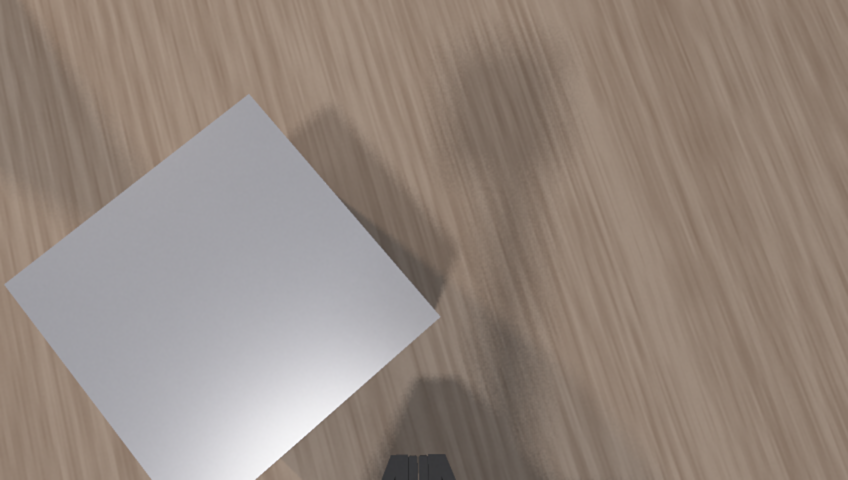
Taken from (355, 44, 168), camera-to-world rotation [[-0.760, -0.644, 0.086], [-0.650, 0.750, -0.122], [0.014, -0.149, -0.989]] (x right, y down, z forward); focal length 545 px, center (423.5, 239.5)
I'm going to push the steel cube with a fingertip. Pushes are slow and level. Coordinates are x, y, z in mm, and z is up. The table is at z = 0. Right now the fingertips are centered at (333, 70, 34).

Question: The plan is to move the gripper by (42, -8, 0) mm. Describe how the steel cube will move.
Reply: It slides, and turns counterclockwise by about 10° (seen from above).

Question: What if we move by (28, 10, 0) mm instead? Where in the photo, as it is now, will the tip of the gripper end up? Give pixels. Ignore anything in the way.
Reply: (298, 423)
